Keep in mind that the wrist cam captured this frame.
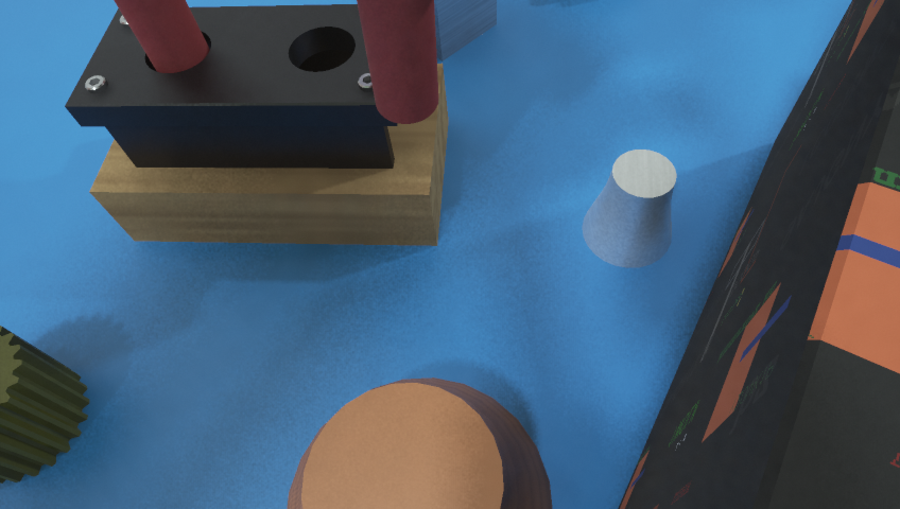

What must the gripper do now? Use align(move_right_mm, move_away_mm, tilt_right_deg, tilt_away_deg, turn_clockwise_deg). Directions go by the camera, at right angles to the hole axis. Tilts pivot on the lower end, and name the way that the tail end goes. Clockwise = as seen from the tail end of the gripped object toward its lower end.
align(-14.5, 22.7, -2, 5, 0)
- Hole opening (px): (321, 48)
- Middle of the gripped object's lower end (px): (407, 99)
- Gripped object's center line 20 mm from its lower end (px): (397, 16)
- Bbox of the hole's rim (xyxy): [288, 26, 355, 71]
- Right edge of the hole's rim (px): (355, 41)
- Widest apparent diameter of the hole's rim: 68 px
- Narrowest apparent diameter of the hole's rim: 44 px
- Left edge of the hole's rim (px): (288, 55)
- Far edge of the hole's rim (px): (317, 27)
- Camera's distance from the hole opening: 14.3 cm
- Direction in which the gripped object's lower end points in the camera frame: [0.01, 0.46, 0.89]
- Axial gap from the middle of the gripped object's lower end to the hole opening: 1.8 mm
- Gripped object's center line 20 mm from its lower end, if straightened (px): (391, 10)
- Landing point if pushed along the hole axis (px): (408, 105)
